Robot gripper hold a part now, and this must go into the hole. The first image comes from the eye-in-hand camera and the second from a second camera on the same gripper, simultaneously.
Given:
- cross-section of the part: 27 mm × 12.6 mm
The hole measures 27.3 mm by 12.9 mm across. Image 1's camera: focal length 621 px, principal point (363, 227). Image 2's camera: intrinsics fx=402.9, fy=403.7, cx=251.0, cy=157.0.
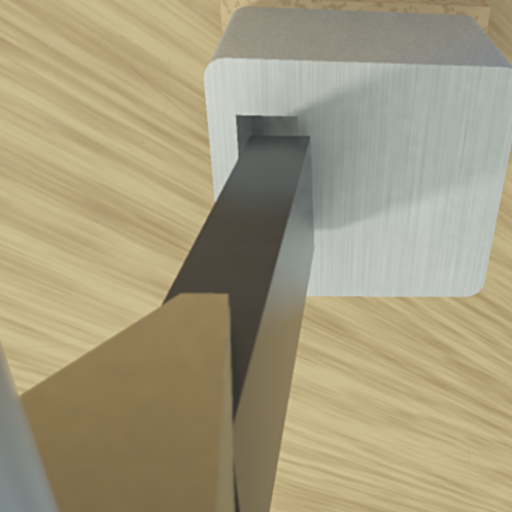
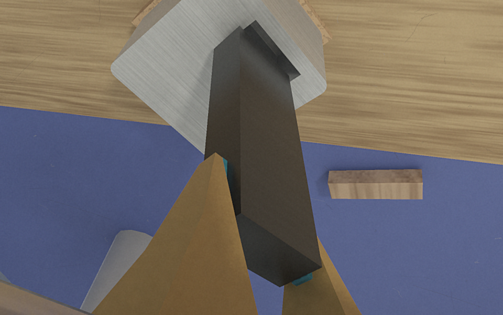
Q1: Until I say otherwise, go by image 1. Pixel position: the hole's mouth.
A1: (268, 173)
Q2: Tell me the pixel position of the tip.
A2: (283, 194)
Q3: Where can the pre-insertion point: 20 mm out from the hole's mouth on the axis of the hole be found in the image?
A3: (261, 221)
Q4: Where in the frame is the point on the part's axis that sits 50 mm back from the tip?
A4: (240, 336)
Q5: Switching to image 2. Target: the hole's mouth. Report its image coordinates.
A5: (265, 58)
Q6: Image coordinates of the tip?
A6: (252, 62)
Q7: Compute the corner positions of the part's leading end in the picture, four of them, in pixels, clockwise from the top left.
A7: (213, 48), (239, 25), (288, 75), (263, 94)
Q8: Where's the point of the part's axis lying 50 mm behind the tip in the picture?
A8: (257, 155)
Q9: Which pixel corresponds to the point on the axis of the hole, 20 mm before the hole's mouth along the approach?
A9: (262, 87)
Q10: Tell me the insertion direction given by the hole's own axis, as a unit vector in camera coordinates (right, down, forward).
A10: [0.08, -0.67, 0.74]
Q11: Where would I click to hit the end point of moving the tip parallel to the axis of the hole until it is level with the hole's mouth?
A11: (253, 57)
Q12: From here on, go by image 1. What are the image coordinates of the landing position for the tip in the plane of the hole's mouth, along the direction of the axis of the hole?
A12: (284, 185)
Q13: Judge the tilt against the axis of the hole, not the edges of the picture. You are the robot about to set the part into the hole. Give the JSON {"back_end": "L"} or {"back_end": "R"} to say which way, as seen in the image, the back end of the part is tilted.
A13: {"back_end": "L"}
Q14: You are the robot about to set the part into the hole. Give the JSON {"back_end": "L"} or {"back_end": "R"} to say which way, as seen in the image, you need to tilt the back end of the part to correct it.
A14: {"back_end": "R"}
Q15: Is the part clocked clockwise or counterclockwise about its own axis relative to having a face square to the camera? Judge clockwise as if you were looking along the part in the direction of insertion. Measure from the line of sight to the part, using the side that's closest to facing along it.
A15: counterclockwise
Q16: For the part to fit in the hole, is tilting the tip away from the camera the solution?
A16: No
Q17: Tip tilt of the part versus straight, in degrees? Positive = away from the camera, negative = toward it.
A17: +4°
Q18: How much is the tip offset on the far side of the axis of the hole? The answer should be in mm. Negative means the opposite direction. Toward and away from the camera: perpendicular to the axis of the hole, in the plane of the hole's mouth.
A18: 3
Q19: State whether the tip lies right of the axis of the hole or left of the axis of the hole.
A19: right
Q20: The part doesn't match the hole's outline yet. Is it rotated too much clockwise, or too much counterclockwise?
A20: It's rotated too much counterclockwise.
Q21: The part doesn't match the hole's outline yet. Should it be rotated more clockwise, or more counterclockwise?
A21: It should be rotated more clockwise.
